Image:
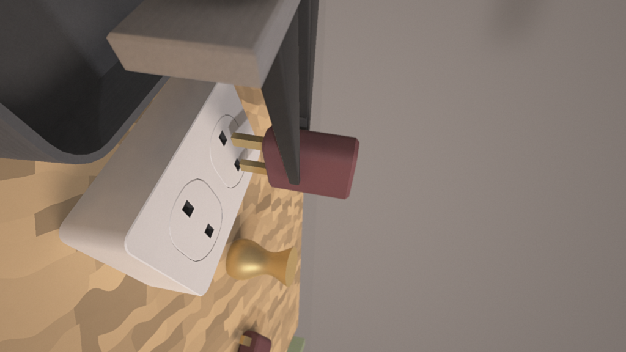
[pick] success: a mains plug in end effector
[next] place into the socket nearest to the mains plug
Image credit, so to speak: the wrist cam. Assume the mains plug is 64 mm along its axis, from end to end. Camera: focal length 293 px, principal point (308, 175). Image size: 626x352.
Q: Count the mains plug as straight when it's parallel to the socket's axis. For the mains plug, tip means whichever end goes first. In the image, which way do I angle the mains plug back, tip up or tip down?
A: Tip down
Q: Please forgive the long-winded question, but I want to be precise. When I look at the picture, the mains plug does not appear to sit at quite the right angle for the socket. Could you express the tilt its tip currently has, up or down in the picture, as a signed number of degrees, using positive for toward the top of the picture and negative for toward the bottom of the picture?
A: +5°
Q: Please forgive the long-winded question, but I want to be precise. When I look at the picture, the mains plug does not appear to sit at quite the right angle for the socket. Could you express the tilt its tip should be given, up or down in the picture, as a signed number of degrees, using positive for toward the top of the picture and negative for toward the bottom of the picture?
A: -5°
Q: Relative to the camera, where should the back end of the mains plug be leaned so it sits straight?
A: Toward the camera
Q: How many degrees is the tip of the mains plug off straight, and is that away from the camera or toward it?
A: 7°, toward the camera
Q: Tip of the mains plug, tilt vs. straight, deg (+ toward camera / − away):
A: 7°
